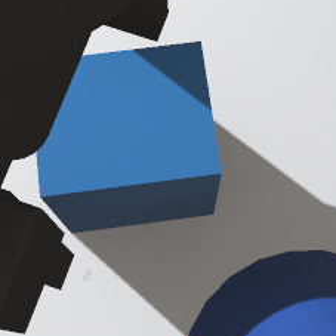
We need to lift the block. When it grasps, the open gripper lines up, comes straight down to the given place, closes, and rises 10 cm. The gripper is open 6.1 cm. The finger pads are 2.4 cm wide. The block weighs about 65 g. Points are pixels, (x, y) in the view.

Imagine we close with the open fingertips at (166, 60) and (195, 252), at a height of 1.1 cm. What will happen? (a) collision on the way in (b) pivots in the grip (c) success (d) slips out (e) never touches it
c
